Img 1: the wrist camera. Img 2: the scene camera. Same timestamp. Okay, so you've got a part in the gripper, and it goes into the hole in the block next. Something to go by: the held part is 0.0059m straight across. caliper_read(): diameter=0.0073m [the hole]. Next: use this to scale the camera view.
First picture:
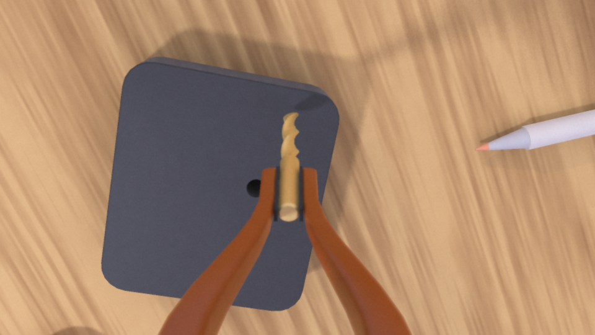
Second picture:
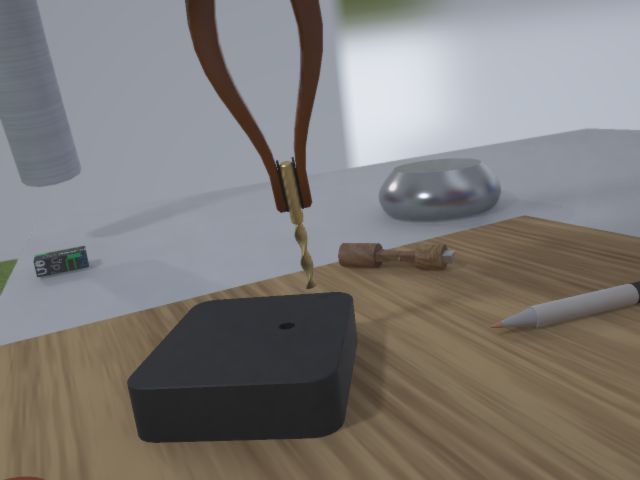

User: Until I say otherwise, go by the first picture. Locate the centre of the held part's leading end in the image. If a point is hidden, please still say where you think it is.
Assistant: (290, 116)

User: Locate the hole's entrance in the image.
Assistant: (255, 188)

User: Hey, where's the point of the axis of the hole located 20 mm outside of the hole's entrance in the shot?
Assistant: (256, 205)

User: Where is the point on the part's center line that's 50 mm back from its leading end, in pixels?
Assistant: (289, 187)

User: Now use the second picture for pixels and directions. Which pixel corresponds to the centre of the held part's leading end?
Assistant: (311, 286)

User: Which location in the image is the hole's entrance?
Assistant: (286, 326)

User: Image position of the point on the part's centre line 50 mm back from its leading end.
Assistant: (291, 191)

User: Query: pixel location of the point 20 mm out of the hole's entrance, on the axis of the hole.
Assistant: (280, 282)

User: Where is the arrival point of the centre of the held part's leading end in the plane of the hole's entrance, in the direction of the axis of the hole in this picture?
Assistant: (313, 299)

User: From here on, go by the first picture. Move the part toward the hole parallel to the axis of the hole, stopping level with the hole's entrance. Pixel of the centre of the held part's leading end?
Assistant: (289, 113)

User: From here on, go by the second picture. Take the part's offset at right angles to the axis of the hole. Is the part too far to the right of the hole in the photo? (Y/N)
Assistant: Y

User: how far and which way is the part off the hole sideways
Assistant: 13.5 mm right

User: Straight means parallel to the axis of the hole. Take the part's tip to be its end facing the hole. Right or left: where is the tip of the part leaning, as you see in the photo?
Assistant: right

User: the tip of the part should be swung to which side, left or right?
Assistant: left

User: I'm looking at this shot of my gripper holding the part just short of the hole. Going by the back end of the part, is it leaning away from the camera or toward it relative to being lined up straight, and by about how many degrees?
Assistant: Toward the camera, 13.3°

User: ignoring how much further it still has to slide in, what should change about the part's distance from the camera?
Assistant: make it closer

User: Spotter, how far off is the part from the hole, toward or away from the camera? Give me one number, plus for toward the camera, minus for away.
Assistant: -28.8 mm

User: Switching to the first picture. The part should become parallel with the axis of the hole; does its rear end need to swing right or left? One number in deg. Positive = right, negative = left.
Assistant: 4.3
